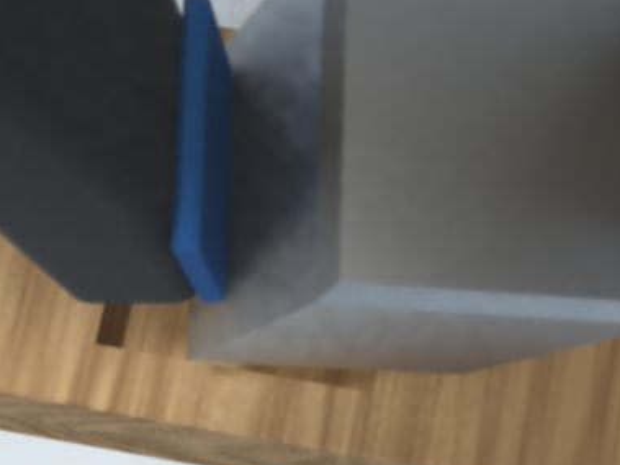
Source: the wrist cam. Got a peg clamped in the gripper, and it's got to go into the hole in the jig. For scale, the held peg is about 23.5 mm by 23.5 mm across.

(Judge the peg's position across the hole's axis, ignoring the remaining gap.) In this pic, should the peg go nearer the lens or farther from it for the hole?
Farther
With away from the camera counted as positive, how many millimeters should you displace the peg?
2.7 mm
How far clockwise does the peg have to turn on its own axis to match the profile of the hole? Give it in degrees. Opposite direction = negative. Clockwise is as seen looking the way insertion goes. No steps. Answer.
10
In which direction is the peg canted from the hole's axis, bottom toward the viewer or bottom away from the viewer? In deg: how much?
11° away
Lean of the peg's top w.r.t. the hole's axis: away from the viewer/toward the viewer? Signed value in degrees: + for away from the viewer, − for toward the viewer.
-11
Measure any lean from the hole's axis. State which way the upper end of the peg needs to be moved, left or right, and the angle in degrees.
Left, 17 degrees
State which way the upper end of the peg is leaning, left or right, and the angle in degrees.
Right, 17 degrees
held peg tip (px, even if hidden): (328, 227)
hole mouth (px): (261, 233)
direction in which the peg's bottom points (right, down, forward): [-0.34, 0.20, 0.92]
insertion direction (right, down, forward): [0.00, 0.30, 0.95]
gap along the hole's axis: 5.7 mm
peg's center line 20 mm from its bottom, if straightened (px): (313, 154)
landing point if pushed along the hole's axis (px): (332, 245)
